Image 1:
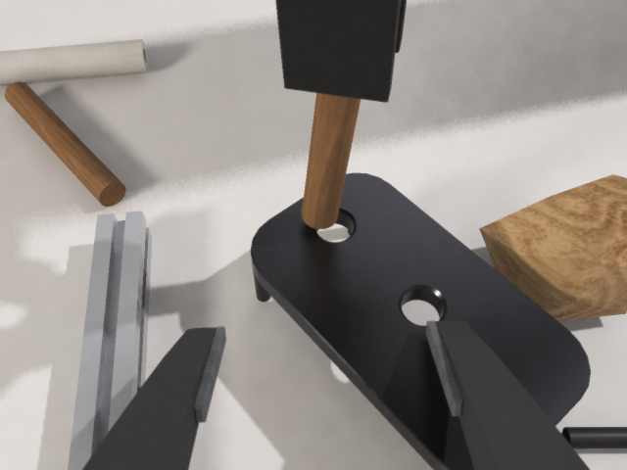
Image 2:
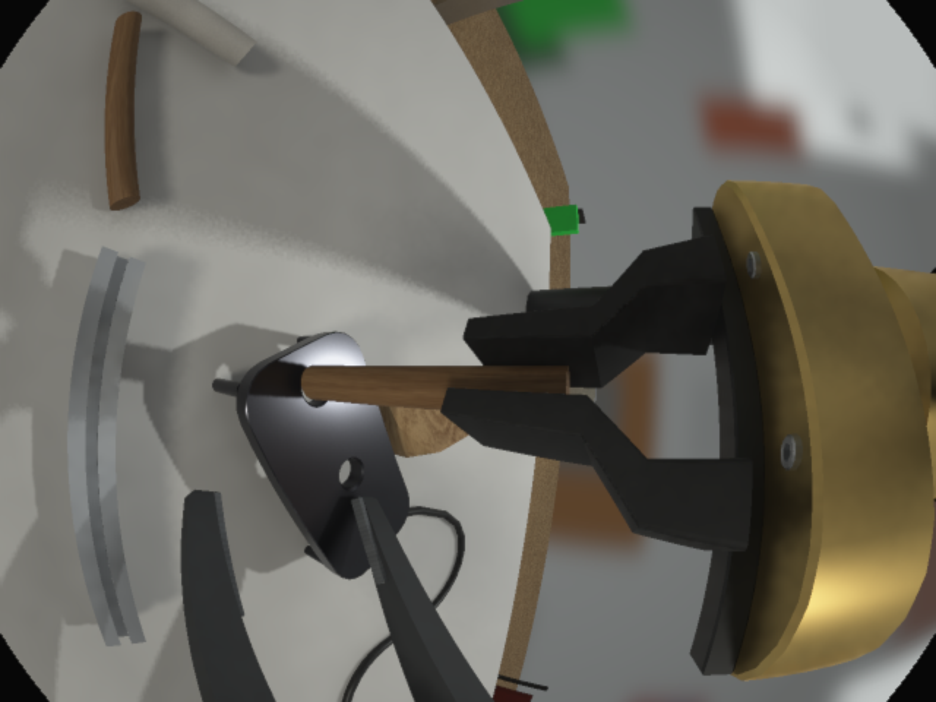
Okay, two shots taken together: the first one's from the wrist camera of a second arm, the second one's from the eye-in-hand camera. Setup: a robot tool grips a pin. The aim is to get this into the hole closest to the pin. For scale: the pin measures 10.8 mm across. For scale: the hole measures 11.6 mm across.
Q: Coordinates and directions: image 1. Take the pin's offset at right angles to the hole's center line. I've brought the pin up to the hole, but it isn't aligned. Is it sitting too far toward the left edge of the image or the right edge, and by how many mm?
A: The left edge, 4.7 mm

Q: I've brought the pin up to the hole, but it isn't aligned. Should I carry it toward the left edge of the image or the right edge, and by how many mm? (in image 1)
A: The right edge, 4.7 mm

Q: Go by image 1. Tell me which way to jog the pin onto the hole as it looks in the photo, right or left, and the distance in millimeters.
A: Right, 4.7 millimeters

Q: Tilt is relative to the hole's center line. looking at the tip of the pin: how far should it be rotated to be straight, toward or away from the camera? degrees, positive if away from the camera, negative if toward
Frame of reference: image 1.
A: +3°

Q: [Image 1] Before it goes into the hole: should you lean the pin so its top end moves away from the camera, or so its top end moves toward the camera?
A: toward

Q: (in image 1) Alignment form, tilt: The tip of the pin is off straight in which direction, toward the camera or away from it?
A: The tip is off straight by 3° toward the camera.

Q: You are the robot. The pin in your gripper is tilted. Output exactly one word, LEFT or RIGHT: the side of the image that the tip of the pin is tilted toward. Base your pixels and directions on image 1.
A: LEFT

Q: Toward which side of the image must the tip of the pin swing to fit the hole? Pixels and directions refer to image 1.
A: Right
